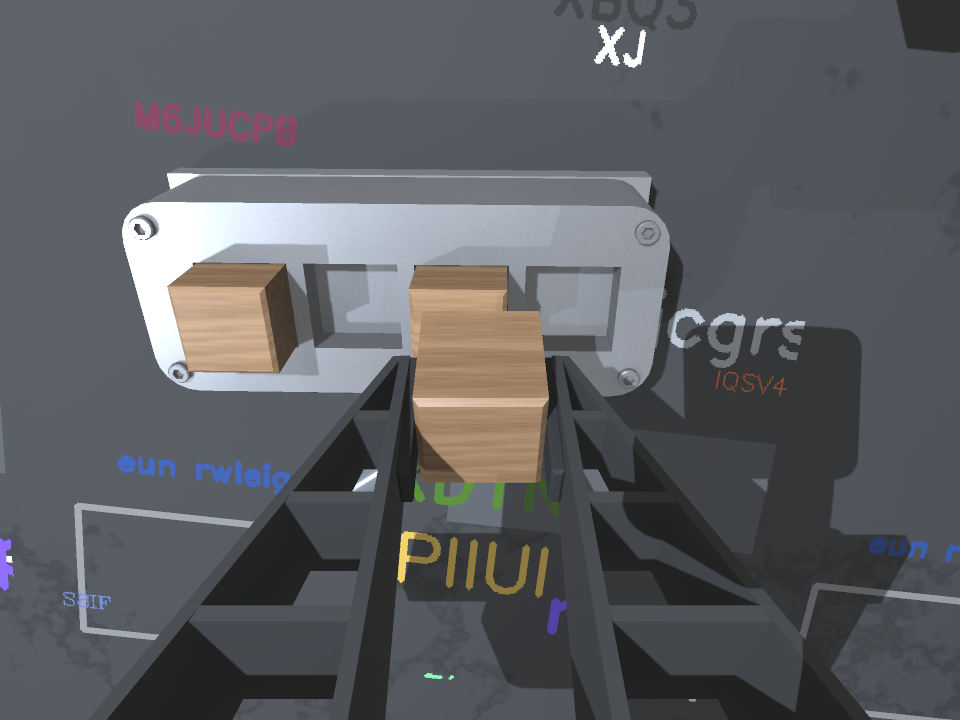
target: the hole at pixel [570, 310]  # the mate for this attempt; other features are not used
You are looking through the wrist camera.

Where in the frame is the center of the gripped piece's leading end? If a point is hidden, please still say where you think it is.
[481, 351]
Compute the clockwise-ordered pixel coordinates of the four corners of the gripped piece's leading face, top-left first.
[428, 312], [533, 312], [528, 386], [433, 386]
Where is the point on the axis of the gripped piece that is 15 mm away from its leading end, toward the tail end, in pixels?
[480, 411]
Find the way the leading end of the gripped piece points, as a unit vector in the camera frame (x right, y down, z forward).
[0.00, -0.68, 0.73]
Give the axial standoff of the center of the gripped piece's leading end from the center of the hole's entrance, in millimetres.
30.1 mm
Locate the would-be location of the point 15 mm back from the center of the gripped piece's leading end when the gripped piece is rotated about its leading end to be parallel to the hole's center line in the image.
[478, 393]
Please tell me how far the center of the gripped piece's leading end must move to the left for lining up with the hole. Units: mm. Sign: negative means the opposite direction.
-19.0
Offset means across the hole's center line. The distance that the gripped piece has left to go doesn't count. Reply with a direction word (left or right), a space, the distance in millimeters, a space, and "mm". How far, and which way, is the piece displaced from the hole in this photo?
left 19.0 mm
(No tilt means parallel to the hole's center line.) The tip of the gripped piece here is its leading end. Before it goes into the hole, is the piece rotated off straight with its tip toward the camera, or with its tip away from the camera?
It's rotated with its tip toward the camera.
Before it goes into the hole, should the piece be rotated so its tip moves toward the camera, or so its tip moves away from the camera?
It should be rotated so its tip moves away from the camera.
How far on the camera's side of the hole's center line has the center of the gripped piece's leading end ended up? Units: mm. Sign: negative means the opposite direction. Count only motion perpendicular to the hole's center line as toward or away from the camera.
7.3
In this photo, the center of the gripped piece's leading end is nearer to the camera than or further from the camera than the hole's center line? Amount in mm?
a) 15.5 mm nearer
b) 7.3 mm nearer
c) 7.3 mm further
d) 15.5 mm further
b
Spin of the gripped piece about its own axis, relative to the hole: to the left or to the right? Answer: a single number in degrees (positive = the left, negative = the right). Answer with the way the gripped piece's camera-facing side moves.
0.0
